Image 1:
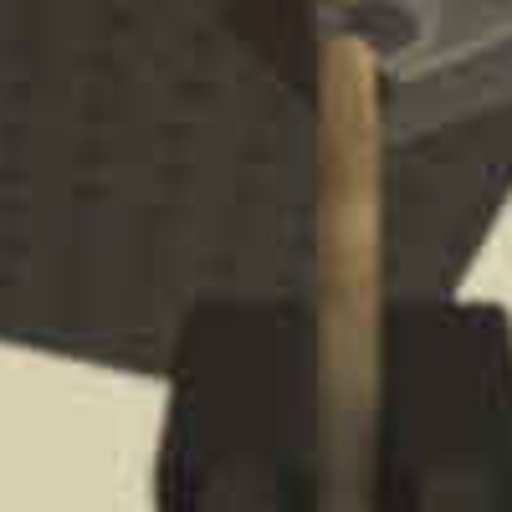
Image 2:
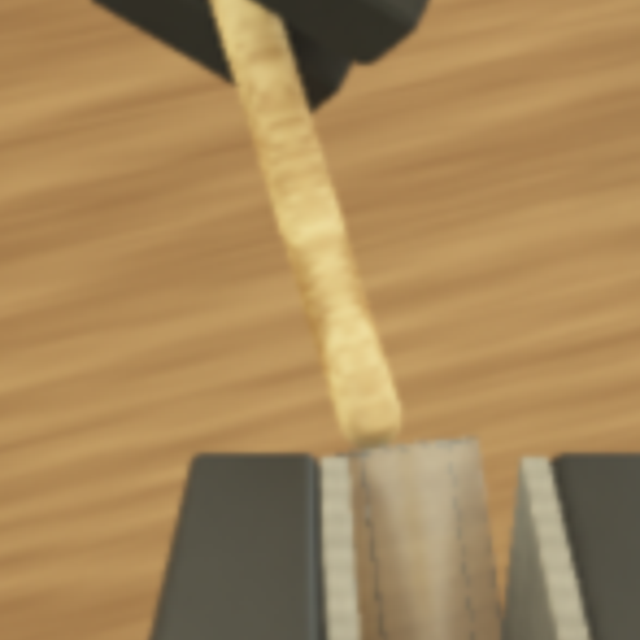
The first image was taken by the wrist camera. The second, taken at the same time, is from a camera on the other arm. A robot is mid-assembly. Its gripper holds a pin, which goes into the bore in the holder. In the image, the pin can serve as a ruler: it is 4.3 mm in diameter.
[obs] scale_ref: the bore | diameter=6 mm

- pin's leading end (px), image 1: (347, 39)
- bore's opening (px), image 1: (378, 29)
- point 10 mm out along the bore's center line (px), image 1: (380, 127)
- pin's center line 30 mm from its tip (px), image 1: (347, 393)
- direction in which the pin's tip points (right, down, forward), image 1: [0.00, -0.92, 0.39]
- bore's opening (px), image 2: (404, 447)
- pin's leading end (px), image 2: (379, 448)
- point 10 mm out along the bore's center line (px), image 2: (386, 300)
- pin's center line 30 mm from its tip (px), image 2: (254, 37)
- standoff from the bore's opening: 0 mm
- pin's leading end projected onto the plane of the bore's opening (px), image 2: (379, 451)
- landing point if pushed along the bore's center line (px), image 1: (347, 37)
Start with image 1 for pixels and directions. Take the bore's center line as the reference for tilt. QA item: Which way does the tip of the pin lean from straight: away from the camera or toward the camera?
The tip leans 11° toward the camera.
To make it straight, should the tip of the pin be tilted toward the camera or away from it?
The tip should be tilted 11° away from the camera.
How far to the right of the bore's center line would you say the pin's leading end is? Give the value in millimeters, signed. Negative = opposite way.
-2
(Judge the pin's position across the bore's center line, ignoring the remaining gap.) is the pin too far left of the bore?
yes
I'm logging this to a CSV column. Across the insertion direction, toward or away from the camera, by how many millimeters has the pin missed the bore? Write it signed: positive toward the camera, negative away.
-1
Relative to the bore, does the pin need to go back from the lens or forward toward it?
Forward toward the lens, 1 mm.
